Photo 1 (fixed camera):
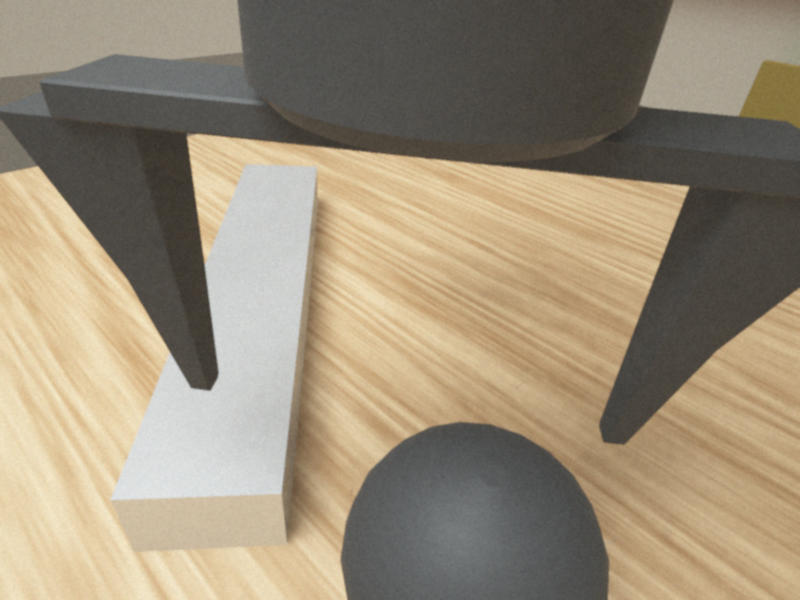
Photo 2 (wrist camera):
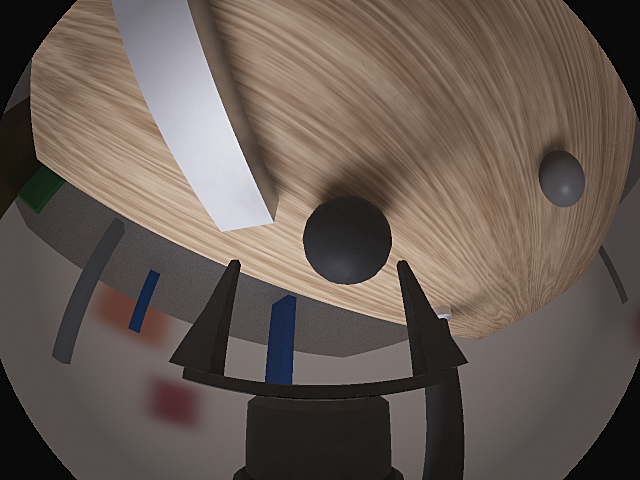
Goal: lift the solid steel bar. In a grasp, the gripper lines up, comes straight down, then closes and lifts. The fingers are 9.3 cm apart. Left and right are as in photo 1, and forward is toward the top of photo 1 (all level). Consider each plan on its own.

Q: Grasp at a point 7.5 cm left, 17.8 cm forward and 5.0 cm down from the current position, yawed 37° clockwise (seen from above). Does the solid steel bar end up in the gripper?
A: No

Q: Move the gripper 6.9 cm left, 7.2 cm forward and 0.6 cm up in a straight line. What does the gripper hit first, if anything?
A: Nothing

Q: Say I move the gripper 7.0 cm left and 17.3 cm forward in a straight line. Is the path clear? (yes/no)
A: yes

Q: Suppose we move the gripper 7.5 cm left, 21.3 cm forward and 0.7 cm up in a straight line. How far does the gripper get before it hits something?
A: All the way
